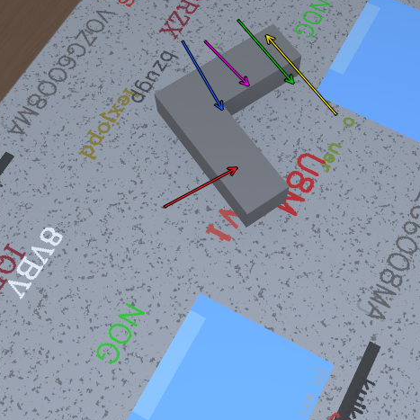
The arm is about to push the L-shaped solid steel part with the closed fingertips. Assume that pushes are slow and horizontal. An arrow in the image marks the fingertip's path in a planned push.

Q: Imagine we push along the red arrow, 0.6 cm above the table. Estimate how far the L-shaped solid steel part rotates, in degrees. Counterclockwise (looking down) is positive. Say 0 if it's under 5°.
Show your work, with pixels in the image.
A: The push goes from (164, 206) to (236, 168).
In the image, it goes mostly right.
The center of mass is at (231, 117).
The push's line passes below the center of mass.
Pushing right, below the center of mass, turns it counterclockwise.
Answer: 19
